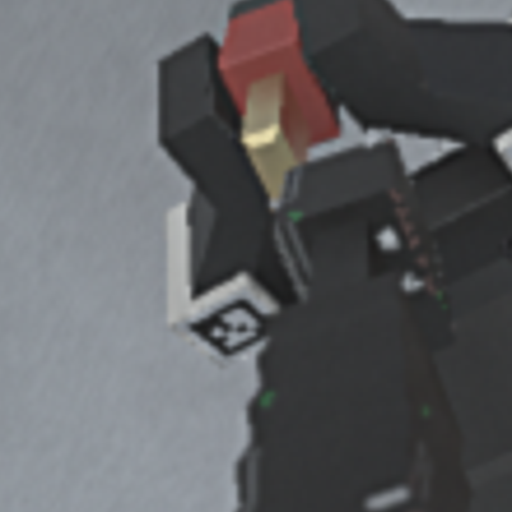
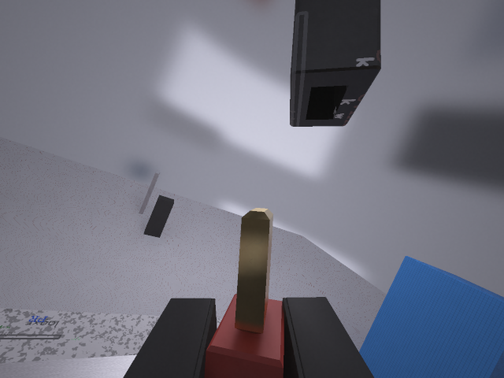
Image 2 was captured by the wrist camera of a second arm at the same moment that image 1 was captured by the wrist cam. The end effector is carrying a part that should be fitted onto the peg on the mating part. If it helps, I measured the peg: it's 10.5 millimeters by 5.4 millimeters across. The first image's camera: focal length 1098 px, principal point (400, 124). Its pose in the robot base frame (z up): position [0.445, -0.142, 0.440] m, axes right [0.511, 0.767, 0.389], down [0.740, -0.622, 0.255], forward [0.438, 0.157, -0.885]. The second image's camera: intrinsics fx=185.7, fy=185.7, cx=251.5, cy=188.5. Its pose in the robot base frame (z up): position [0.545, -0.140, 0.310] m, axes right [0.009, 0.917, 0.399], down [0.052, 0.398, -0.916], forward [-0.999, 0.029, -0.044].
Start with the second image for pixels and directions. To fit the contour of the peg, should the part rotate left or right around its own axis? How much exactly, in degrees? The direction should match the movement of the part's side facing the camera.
1.5 degrees right

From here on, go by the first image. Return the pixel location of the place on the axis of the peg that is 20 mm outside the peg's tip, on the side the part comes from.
(269, 241)

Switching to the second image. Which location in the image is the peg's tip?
(259, 209)

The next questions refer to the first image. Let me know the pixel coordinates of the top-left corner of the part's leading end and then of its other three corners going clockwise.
(282, 169), (393, 132), (445, 272), (338, 307)

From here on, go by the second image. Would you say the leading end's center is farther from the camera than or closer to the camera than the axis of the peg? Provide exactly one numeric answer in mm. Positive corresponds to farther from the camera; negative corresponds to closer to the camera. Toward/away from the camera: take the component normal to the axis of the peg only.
-0.6

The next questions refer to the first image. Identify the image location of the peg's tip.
(275, 168)

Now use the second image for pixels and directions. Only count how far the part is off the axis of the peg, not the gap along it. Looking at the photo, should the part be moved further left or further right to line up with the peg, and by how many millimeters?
Further left, 11.8 mm

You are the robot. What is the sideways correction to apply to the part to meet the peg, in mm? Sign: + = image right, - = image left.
-11.8 mm

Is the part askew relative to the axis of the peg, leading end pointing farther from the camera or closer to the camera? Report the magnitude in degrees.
6.9 degrees closer

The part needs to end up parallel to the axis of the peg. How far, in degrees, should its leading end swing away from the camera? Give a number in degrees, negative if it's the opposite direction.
6.9

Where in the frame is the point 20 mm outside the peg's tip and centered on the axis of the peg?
(265, 117)

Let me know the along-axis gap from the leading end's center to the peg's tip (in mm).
22.0

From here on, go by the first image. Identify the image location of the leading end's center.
(365, 221)

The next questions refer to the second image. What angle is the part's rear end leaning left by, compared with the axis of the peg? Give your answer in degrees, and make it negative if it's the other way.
-0.2

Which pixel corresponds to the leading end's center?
(323, 105)

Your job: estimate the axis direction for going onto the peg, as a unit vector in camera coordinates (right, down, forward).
[-0.06, 1.00, -0.02]

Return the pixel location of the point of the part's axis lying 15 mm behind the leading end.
(326, 40)

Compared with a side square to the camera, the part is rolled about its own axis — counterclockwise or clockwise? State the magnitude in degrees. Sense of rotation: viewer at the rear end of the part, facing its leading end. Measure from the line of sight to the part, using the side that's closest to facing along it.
8.6 degrees counterclockwise

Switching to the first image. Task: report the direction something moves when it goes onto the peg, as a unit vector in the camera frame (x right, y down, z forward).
[-0.07, -0.40, 0.91]

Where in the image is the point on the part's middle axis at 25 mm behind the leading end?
(365, 321)

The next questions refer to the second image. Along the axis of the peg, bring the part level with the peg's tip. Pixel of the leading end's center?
(317, 214)

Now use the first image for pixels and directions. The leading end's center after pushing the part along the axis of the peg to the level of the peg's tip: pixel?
(358, 143)

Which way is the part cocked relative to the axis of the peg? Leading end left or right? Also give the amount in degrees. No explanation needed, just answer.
2.3 degrees right

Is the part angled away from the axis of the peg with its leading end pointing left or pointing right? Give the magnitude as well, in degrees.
2.3 degrees right
